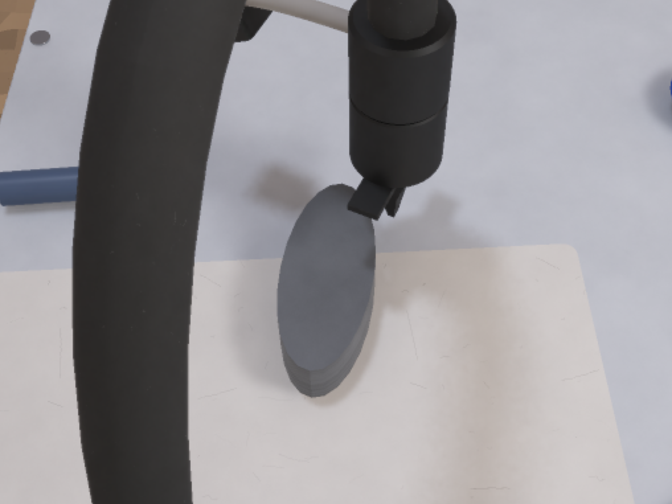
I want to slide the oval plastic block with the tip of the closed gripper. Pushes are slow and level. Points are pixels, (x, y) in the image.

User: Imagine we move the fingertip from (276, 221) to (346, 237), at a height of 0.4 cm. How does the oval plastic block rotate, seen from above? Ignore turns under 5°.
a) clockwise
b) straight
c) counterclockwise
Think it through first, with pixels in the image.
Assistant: In the image, it goes mostly right.
The center of mass is at (327, 286). Projected to the push's height, it's at (328, 297).
The push's line passes above the center of mass.
Pushing right, above the center of mass, turns it clockwise.
Answer: a
